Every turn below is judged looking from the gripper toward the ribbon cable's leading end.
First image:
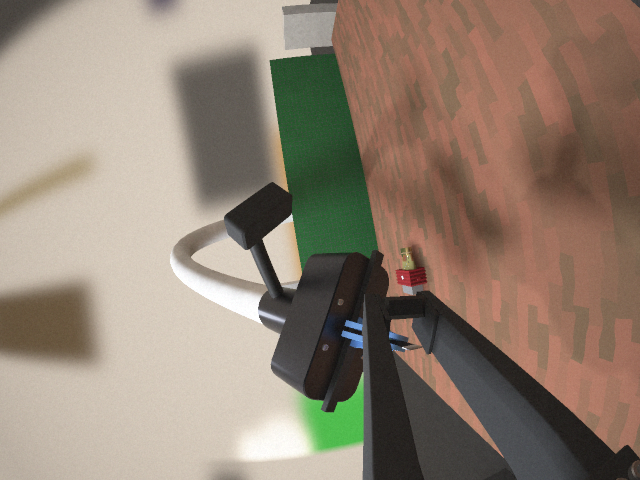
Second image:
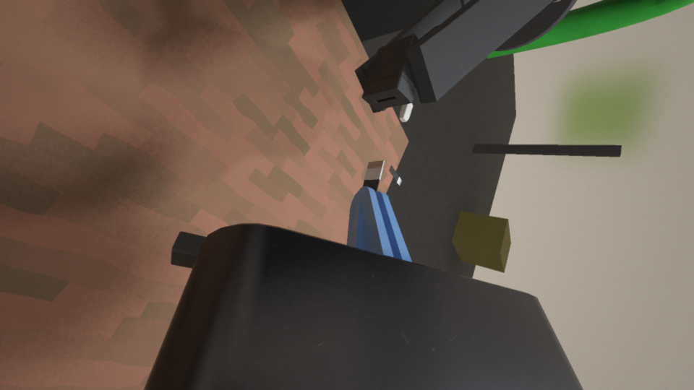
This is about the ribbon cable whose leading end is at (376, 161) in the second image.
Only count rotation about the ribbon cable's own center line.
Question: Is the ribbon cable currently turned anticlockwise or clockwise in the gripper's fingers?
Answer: Clockwise

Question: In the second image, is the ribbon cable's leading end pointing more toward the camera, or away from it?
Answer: Away
